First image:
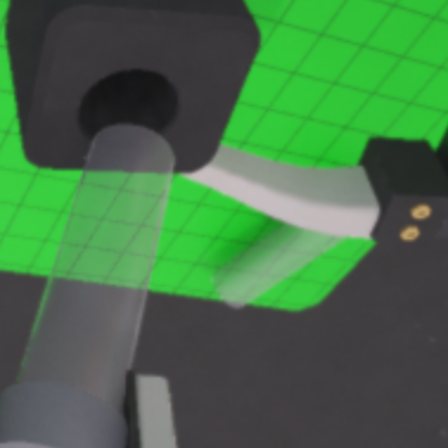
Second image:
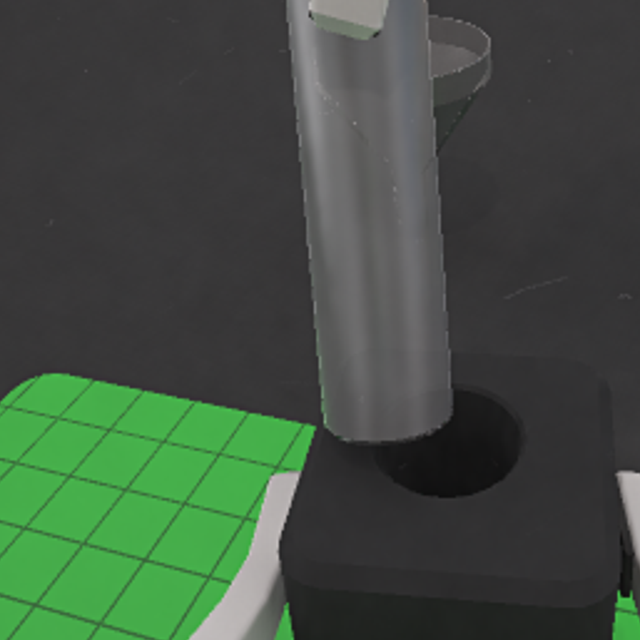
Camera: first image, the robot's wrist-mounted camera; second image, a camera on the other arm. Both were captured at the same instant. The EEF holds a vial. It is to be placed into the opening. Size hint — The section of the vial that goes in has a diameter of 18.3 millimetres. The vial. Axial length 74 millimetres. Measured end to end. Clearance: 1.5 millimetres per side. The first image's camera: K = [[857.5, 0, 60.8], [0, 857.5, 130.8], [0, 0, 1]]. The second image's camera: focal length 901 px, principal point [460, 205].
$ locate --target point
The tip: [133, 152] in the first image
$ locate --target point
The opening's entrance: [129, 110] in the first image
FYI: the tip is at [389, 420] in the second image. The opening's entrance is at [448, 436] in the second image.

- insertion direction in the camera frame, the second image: [0.01, 0.86, 0.52]
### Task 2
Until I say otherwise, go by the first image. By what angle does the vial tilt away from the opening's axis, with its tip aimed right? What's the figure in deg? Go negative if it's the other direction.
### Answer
21
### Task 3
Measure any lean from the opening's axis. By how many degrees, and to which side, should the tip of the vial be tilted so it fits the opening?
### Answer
21° to the left
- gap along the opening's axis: 4.4 mm
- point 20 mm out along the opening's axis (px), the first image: [148, 176]
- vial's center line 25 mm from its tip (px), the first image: [109, 240]
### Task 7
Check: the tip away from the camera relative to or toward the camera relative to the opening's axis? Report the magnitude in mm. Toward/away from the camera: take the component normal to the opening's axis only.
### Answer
away, 8.2 mm
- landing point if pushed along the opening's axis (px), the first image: [129, 139]
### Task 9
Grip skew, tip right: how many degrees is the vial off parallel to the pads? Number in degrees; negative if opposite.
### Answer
13
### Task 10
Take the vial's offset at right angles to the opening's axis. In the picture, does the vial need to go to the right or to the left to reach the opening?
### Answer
It needs to go to the right.
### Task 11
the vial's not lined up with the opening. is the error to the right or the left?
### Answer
to the left
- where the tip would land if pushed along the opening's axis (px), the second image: [390, 442]
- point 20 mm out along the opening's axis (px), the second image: [445, 328]
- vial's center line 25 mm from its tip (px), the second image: [376, 249]
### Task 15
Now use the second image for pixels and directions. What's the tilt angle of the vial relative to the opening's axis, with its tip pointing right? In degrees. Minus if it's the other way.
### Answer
1
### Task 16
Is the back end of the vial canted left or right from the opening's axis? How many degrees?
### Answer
left, 1 degree
